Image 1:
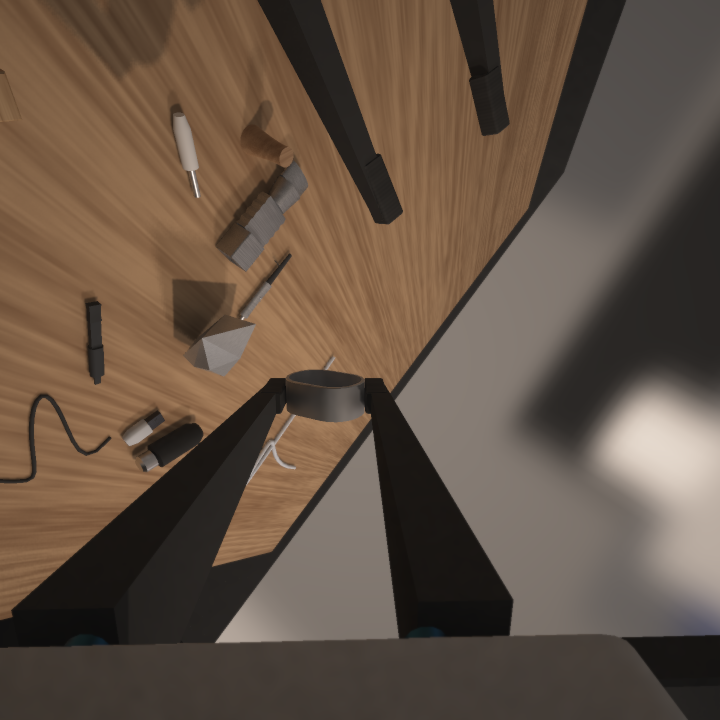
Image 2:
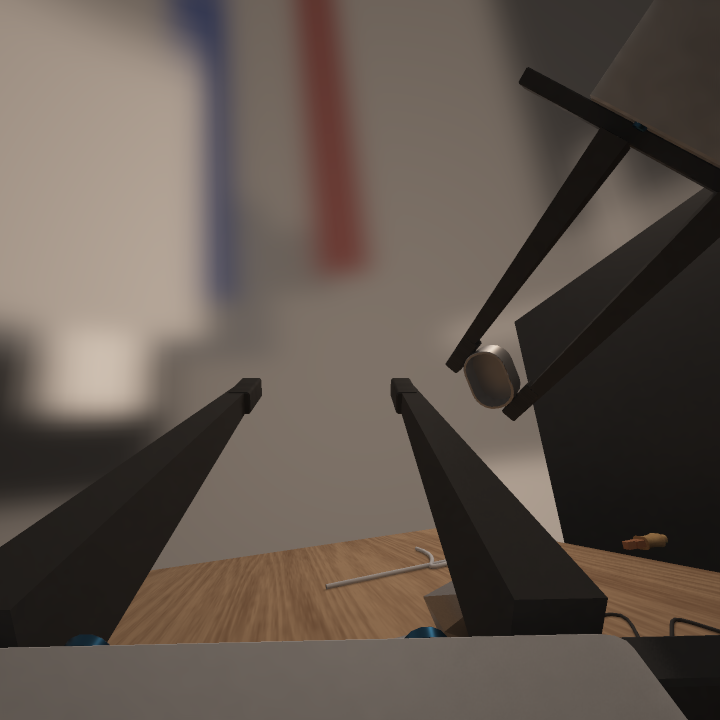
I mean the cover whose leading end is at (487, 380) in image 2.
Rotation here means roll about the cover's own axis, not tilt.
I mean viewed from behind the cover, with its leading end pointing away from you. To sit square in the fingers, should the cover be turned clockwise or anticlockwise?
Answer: clockwise
